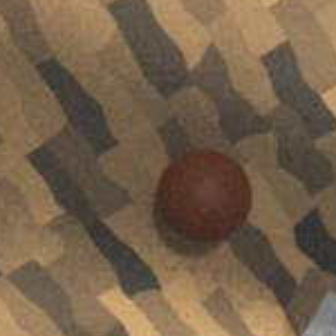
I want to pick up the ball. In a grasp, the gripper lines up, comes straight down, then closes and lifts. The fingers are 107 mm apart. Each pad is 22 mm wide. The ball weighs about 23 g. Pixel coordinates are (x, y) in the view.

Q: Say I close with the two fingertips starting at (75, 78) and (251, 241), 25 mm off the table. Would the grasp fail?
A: No
